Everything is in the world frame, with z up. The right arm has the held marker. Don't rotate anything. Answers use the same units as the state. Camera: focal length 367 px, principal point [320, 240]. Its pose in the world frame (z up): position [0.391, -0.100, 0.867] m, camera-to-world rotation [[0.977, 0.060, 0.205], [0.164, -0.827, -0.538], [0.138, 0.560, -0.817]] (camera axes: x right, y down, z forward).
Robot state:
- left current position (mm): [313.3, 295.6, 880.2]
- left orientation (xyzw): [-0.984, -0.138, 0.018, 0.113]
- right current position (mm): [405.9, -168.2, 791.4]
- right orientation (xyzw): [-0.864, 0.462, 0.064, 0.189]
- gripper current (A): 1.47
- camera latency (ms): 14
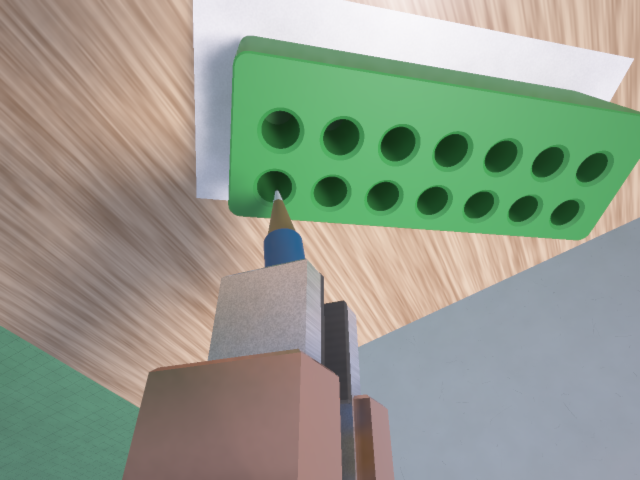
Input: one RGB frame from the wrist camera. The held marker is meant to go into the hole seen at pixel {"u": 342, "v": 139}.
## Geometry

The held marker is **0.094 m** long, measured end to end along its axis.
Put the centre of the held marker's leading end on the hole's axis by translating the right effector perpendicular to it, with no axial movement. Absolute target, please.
[427.1, -144.9, 791.4]
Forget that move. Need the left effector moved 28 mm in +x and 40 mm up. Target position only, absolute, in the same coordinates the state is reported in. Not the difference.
[341.3, 295.6, 920.2]
